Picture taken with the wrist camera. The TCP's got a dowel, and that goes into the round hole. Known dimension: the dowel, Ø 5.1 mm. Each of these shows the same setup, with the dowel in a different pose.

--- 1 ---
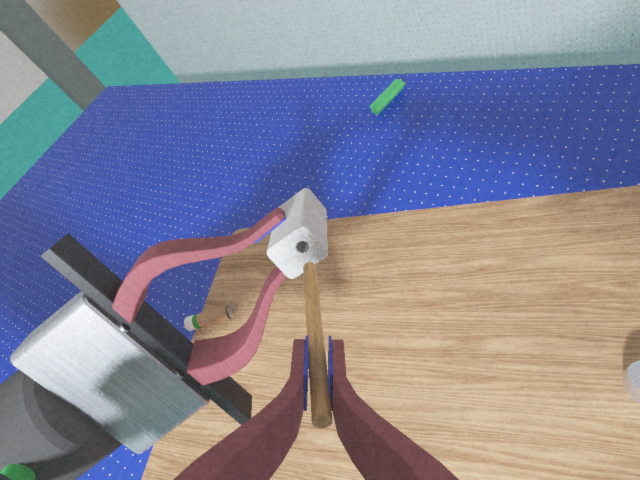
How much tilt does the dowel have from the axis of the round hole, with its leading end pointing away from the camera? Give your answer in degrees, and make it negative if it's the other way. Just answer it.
-3

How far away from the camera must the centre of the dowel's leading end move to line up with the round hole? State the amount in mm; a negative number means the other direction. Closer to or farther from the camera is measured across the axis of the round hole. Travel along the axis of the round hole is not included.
-2.7

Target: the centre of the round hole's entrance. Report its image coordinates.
x=302, y=247

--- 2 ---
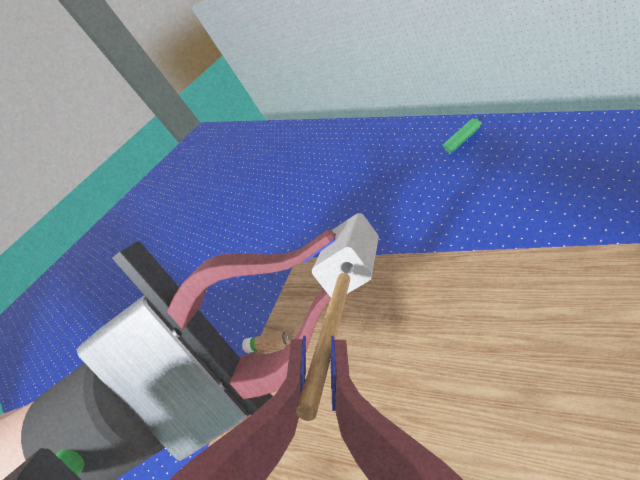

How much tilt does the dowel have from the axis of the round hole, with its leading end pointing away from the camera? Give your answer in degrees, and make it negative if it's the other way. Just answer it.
-2

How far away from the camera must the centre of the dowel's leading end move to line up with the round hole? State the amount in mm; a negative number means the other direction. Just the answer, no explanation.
0.0

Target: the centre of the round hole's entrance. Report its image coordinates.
x=347, y=268

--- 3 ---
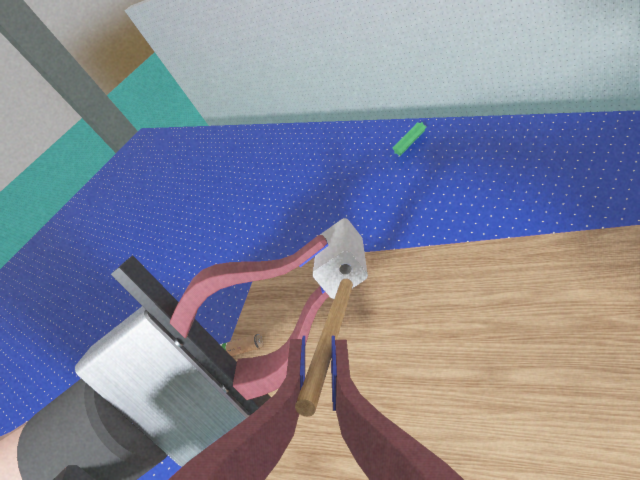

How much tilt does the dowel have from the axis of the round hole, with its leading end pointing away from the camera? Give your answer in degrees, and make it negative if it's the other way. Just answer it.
1

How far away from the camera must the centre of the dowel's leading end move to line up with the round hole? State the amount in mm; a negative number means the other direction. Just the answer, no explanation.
5.7

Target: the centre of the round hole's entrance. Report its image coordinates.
x=345, y=269

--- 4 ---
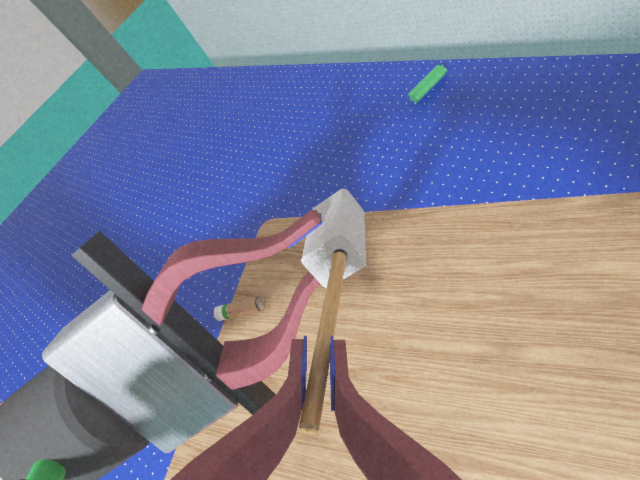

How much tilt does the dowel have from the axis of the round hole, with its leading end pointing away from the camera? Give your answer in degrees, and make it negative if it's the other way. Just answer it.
-8

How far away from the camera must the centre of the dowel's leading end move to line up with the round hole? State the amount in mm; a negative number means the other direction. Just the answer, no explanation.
0.0

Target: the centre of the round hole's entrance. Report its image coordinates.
x=339, y=256
